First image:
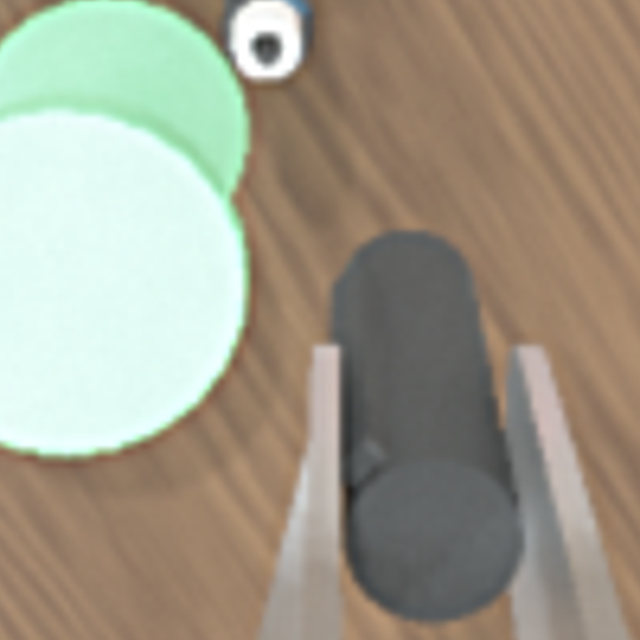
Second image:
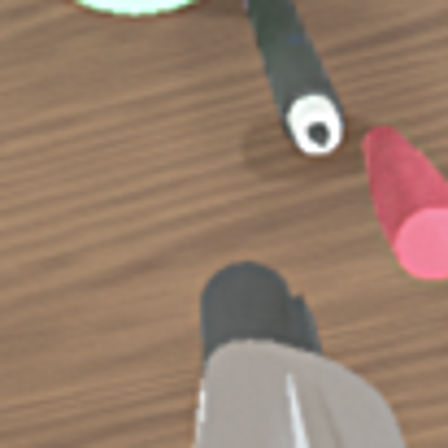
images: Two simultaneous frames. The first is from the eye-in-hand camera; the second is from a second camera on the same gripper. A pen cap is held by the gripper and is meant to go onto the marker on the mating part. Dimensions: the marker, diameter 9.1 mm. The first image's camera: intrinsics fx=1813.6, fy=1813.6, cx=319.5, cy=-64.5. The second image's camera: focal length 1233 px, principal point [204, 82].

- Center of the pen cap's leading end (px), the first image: [407, 292]
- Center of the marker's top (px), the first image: [266, 58]
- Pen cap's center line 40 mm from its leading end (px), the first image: [428, 491]
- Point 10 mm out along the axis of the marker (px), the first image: [266, 80]
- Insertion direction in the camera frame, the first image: [-0.02, -0.19, 0.98]
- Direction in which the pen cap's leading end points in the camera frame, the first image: [0.00, -0.22, 0.98]
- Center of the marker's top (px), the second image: [322, 141]
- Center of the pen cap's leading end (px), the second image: [245, 303]
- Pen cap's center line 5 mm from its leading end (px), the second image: [247, 318]
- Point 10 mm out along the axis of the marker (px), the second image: [329, 161]
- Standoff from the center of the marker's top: 44 mm
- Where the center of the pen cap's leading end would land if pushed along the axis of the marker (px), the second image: [228, 194]
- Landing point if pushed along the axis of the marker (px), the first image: [382, 160]
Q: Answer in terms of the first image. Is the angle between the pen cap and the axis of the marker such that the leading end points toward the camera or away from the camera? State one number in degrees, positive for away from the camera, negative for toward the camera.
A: -1
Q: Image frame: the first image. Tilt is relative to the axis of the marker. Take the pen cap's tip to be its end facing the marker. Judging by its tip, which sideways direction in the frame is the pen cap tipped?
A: Right
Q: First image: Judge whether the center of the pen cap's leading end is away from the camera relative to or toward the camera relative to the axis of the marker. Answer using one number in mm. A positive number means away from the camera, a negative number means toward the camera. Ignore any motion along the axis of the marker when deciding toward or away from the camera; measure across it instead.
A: 15
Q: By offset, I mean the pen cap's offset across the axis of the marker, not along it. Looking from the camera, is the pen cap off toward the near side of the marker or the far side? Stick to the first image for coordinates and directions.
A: Far side
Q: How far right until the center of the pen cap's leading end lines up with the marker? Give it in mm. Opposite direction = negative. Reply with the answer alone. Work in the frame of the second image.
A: 19
